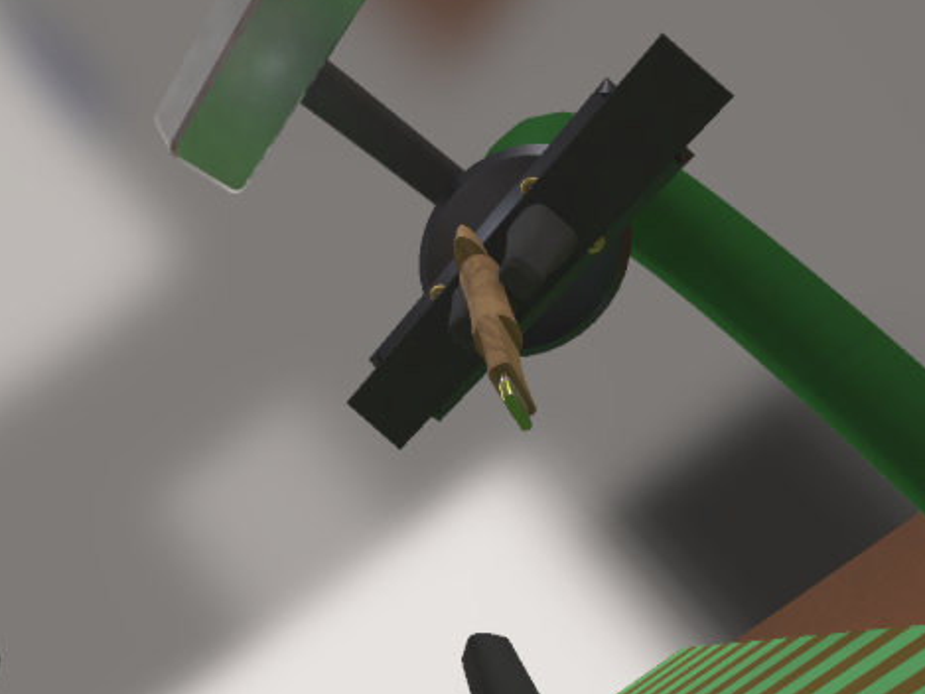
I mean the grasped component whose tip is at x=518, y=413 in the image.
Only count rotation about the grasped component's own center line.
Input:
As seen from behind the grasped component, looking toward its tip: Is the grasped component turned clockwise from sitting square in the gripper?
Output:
no

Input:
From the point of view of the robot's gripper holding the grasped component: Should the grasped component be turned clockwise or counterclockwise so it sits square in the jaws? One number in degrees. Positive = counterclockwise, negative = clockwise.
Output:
-18
